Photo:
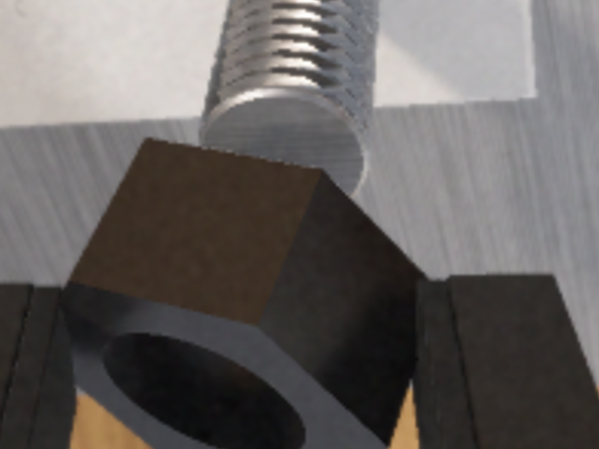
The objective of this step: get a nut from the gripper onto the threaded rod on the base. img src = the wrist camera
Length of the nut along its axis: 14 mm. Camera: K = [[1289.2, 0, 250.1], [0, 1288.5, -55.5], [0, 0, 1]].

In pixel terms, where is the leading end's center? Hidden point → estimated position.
x=266, y=248

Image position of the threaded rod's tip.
x=282, y=160

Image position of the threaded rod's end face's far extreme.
x=273, y=219

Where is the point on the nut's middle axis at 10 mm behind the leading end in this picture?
x=220, y=355

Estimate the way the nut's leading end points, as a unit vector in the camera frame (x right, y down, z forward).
[0.36, -0.67, 0.65]

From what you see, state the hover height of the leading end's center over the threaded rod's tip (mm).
11.0

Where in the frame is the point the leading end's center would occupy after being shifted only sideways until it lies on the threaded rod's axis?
x=269, y=249

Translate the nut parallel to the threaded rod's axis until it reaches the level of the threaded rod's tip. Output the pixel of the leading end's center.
x=279, y=160

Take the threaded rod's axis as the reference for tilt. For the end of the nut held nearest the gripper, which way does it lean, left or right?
left

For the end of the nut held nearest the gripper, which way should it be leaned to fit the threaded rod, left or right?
right

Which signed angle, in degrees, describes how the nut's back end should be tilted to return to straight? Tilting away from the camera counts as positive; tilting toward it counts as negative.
-15°

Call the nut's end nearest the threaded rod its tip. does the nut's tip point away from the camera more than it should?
no
